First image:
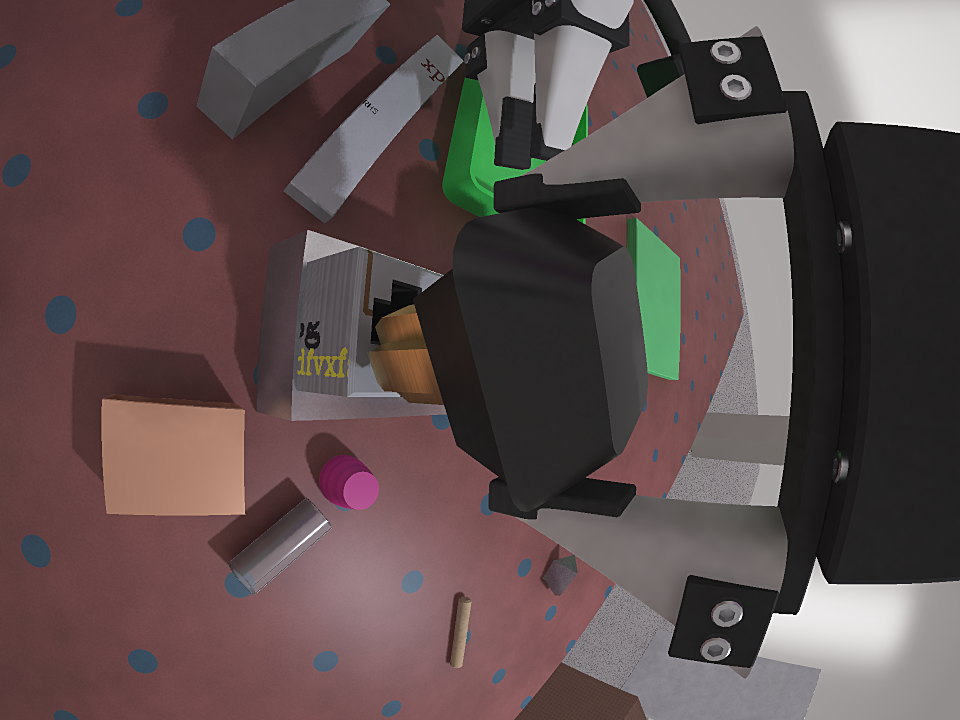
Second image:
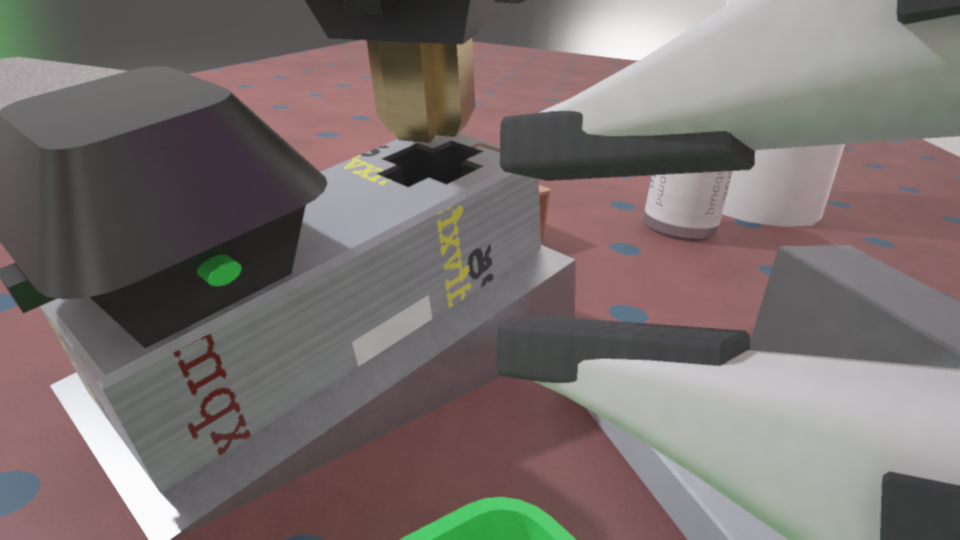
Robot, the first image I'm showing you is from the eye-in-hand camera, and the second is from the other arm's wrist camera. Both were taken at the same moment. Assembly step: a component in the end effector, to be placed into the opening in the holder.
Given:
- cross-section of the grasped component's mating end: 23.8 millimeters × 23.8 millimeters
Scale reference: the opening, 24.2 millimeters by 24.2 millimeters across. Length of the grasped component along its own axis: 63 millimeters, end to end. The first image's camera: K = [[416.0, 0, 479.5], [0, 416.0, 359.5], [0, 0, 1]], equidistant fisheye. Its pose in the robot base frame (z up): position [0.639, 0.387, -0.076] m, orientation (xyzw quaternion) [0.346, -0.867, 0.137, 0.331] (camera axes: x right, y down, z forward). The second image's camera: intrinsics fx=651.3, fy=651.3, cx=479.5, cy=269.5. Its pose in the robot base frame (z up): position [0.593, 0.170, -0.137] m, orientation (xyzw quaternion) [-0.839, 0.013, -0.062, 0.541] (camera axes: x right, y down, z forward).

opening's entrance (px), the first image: (404, 326)
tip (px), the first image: (396, 354)
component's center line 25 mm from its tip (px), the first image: (468, 351)
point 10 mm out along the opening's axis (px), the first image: (430, 324)
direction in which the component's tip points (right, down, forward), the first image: [-0.81, 0.02, 0.58]
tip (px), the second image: (427, 128)
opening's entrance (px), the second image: (431, 162)
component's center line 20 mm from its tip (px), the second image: (420, 52)
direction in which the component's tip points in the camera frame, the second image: [0.04, 0.83, 0.55]
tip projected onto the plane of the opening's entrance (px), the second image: (430, 144)
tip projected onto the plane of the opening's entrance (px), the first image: (384, 354)

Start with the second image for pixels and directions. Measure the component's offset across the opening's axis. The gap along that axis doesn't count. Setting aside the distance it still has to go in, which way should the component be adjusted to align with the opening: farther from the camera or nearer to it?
Nearer

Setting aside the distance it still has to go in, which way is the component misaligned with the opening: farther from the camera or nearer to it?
Farther

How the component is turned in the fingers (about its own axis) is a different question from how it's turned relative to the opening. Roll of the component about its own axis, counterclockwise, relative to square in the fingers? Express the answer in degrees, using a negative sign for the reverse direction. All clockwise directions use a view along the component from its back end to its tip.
22.2

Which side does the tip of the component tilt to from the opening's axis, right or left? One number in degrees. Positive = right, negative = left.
-2.0

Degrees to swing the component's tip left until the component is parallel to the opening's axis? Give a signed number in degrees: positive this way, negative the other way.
-2.0

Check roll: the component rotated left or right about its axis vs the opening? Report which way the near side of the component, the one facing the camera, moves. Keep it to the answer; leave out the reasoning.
right

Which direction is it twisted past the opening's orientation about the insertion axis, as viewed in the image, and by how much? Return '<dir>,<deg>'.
counterclockwise,26.6

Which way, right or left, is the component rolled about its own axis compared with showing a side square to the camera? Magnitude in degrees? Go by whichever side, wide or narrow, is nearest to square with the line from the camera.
24.3 degrees left

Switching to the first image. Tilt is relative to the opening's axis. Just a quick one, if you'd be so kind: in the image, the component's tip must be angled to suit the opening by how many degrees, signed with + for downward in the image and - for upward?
-1.6°

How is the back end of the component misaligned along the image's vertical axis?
Tilted up

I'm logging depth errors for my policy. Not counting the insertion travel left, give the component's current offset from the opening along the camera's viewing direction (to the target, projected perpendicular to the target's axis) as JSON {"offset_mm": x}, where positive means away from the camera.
{"offset_mm": -9}

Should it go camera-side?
No.
